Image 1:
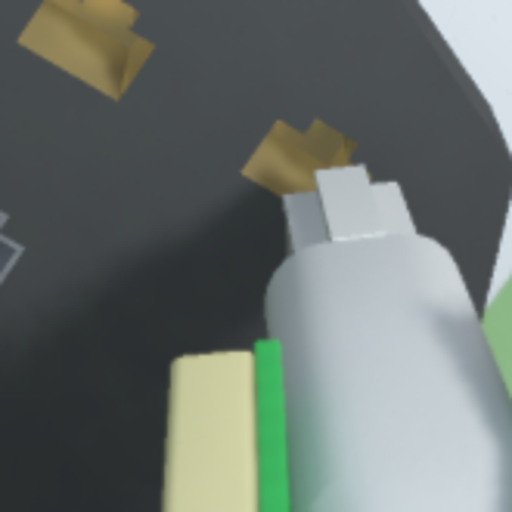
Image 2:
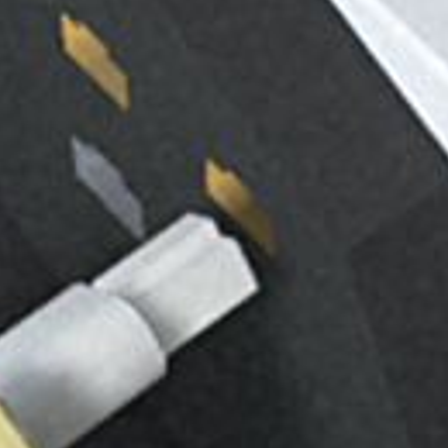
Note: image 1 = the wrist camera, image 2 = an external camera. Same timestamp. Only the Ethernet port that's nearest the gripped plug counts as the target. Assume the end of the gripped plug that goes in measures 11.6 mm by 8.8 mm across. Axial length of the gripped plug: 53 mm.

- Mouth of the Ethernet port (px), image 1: (307,174)
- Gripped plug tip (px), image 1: (342,217)
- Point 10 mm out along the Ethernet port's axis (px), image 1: (310,220)
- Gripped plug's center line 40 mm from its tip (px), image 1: (409,467)
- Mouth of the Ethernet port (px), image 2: (239,207)
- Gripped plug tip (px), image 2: (221,255)
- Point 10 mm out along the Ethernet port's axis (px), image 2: (172,254)
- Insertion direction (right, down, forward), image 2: [0.77, -0.52, 0.38]
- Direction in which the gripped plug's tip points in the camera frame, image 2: [0.74, -0.51, 0.44]
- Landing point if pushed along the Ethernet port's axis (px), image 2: (261,227)
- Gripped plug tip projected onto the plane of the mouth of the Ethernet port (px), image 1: (338,190)
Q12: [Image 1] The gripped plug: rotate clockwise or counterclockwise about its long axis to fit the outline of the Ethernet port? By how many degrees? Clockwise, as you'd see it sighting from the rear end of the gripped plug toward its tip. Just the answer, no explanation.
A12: Clockwise, 37°
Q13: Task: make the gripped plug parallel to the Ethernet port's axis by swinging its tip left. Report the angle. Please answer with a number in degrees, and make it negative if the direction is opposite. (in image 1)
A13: -4
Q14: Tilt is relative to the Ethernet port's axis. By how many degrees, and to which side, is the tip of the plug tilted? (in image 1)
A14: 4° to the left
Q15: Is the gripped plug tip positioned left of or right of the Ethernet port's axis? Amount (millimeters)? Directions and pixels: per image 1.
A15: Right, 3.1 mm
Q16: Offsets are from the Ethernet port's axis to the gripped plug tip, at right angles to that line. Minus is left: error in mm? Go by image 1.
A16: 3.1 mm
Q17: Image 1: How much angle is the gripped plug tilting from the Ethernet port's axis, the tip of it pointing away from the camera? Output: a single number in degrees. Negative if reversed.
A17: 1
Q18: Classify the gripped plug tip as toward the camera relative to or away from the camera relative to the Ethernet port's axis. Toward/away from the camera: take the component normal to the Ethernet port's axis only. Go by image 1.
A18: Away
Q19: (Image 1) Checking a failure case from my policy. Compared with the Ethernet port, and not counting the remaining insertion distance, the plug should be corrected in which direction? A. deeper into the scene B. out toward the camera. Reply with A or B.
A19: B
